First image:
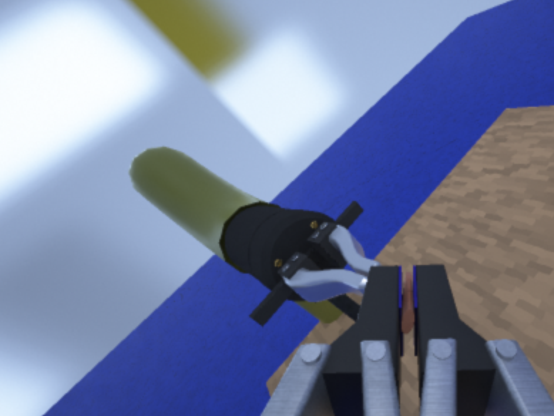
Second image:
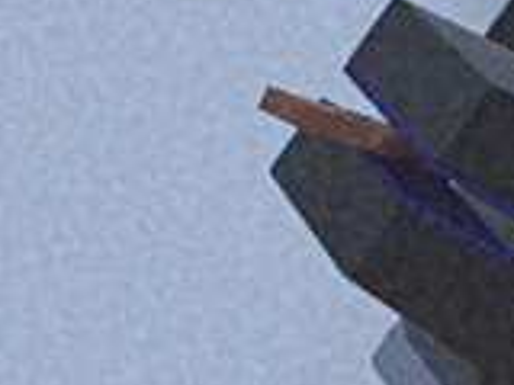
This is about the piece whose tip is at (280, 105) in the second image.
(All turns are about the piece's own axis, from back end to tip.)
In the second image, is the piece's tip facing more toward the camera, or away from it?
Toward
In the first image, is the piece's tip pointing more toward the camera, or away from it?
Away
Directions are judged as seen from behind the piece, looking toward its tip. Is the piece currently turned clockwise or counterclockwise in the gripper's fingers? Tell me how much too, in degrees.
Clockwise, 12.8 degrees
